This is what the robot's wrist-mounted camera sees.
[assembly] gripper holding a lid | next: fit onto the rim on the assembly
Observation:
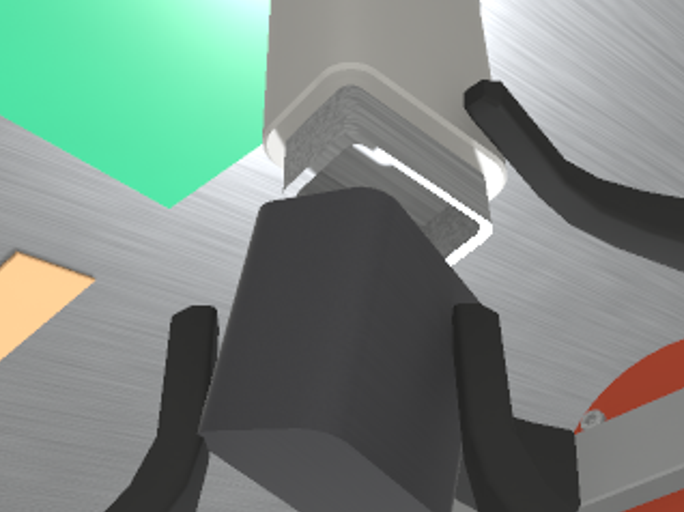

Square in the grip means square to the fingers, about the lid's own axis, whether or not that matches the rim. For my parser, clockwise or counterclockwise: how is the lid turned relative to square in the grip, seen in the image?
counterclockwise
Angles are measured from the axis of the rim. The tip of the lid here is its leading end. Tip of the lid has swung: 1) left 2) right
2
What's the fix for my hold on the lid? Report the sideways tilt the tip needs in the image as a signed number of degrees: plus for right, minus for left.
-13°
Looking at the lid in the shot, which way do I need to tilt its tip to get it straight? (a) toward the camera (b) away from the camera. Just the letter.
b
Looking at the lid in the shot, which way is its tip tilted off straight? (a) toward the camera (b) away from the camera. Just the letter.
a
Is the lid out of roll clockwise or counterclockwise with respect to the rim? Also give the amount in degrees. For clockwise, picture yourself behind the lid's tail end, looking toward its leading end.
21 deg clockwise
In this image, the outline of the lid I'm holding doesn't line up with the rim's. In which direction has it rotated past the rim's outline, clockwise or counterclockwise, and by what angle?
Clockwise, 21°.
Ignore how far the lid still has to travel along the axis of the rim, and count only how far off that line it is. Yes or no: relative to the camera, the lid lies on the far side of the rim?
No
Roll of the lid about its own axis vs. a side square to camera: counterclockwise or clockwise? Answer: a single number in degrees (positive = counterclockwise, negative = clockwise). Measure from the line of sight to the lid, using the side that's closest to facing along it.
35
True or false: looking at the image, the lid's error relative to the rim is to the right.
False
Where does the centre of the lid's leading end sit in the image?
(376, 263)
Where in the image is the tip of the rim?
(389, 213)
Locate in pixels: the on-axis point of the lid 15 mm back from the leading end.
(351, 377)
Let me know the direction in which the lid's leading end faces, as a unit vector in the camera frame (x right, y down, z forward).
[0.20, -0.88, 0.43]
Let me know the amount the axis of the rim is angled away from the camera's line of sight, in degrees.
43
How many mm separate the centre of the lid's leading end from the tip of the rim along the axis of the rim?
15.2 mm
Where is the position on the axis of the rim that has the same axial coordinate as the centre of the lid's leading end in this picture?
(394, 298)
